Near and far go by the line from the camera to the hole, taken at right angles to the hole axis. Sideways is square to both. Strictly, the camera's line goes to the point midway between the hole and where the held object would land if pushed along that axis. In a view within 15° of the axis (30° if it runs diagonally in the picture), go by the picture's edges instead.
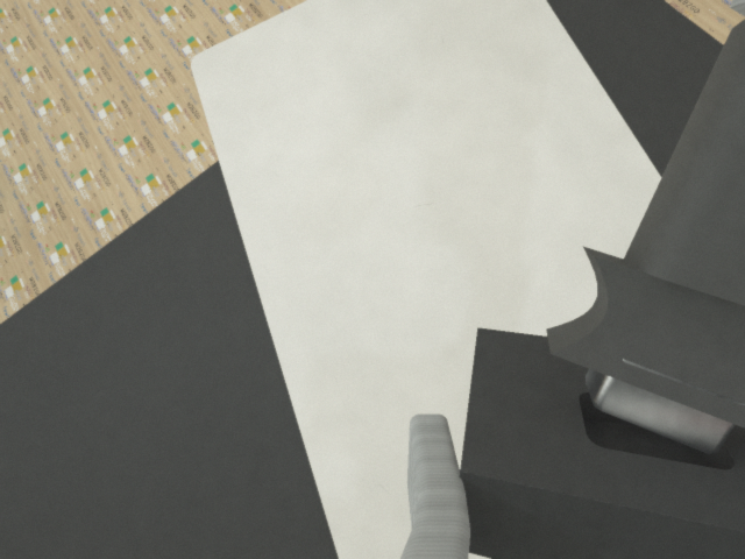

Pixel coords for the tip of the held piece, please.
(643, 414)
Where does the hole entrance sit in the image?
(649, 426)
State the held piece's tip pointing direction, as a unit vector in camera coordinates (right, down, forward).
[-0.27, 0.92, 0.29]
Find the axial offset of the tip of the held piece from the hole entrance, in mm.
3.1
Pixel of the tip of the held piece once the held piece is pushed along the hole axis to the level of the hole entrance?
(638, 429)
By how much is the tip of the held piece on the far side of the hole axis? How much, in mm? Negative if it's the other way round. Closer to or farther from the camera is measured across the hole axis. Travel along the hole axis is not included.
-1.7
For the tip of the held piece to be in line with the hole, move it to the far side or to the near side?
far side
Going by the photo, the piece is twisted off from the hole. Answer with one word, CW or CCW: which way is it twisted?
CW
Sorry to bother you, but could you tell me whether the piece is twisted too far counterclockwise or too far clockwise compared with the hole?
Clockwise
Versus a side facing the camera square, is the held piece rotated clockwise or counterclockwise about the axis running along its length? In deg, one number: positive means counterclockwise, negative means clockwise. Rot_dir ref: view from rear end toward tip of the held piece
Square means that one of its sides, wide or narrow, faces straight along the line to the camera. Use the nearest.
22
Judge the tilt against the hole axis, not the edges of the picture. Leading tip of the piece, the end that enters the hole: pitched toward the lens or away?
Toward the lens
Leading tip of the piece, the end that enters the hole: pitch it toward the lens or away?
Away
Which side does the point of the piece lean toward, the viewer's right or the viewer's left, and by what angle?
The viewer's left, 8°
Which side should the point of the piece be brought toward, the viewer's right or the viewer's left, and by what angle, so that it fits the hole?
The viewer's right, 8°
